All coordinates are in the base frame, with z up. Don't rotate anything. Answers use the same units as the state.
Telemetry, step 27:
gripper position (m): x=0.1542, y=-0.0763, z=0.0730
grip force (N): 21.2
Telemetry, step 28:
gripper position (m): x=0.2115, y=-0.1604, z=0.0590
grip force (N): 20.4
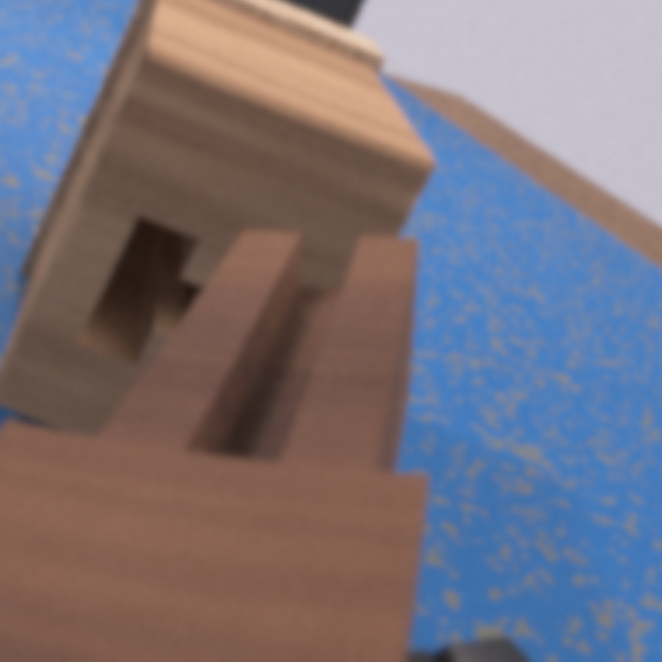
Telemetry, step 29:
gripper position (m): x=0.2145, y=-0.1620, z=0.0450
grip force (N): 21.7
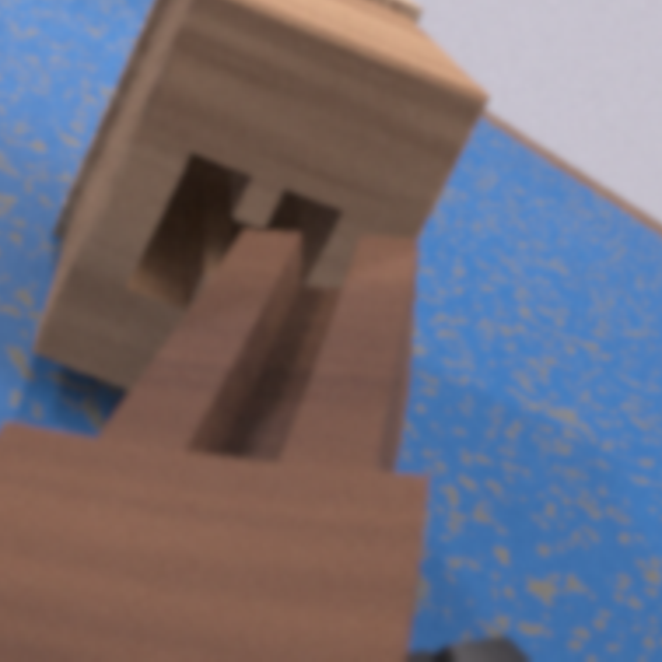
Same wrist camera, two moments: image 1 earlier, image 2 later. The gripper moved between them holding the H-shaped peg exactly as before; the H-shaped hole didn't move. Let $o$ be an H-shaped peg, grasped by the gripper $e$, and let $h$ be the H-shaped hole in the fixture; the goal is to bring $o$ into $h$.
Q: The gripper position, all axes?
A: x=0.2145, y=-0.1620, z=0.0450
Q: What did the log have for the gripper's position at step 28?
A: x=0.2115, y=-0.1604, z=0.0590
